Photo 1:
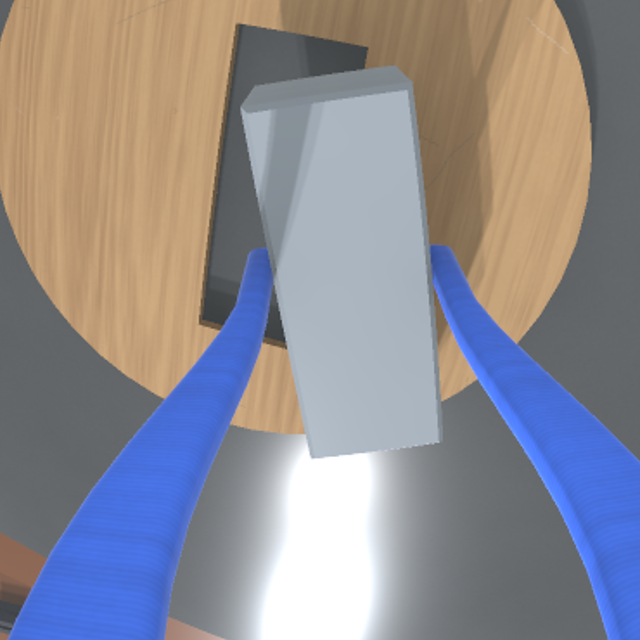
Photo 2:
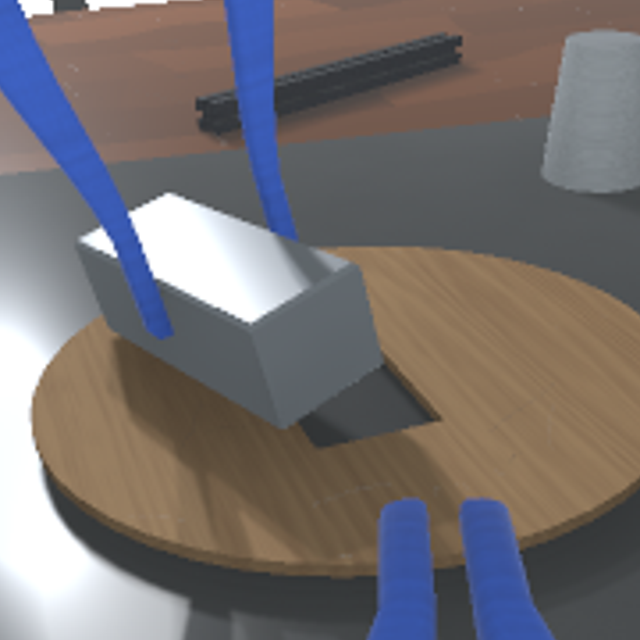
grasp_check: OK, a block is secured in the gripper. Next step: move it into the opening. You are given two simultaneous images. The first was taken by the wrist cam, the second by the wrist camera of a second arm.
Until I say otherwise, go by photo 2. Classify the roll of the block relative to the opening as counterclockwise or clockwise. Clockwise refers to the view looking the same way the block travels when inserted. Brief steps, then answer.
Across its leading end, its midline runs from (191, 375) to (280, 321)
Matched to the opening, that would run from (184, 368) to (288, 327)
So it's rolled about 19° counterclockwise
Answer: Counterclockwise
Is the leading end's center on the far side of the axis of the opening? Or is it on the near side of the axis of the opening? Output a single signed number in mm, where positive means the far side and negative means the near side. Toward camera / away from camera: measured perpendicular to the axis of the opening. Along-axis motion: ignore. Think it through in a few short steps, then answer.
Photo 2: leading end at (237, 347), opening at (322, 358)
Photo 1: leading end at (349, 245), opening at (273, 200)
Let g be the gap along the axis, d the offset away from photo 2's camera, and s the offset to the right in photo 2
s ≈ -15.4 mm
In photo 2 it looks 2.9 mm out along the axis: 0.89 g + 0.46 d + 0.02 s = 2.9
In photo 1 it looks -2.8 mm out along the axis: 0.4 g + 0.89 d + 0.23 s = -2.8
Solving: g = 4.1 mm, d = -1.0 mm
Answer: -1.0
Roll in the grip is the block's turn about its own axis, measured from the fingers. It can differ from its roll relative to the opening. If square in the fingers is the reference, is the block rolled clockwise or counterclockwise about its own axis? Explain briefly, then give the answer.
Across its leading end, its midline runs from (191, 375) to (280, 321)
Square in the fingers, that would run from (188, 372) to (284, 323)
So it's rolled about 8° counterclockwise
Answer: Counterclockwise
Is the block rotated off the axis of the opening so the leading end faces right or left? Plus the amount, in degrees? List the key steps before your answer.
Leading end at (237, 347)
20 mm back along its center line: (204, 250)
If it were straight, that would be at (226, 243)
The difference has a component of 22.0 px left
At about 5.86 px/mm, that's 22.0 / 5.86 = 3.8 mm
Its back end leans asin(3.8 / 20) = 11° that way, so its leading end points right
Answer: 11° right
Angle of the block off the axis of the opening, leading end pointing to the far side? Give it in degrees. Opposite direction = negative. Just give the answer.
4
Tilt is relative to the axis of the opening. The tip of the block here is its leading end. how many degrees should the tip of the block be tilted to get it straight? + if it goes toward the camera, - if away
+4°
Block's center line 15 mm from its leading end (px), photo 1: (354, 285)
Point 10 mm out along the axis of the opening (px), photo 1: (257, 219)
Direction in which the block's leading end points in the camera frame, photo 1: [0.01, -0.33, 0.94]
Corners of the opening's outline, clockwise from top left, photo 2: (222, 308), (327, 289), (444, 419), (316, 449)
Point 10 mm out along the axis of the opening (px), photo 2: (319, 309)
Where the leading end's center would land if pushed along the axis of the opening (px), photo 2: (239, 367)
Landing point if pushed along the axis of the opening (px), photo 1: (353, 236)
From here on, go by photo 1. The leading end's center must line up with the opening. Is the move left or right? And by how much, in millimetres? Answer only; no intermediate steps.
14.3 mm left
